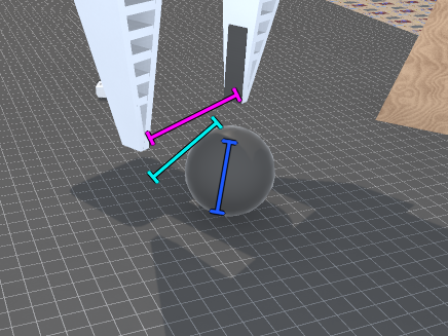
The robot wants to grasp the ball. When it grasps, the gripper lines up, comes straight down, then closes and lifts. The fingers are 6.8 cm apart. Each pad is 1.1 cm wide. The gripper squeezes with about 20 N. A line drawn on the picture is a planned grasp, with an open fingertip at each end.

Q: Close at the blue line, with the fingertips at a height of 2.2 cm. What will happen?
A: It's held firmly, and lifts cleanly.
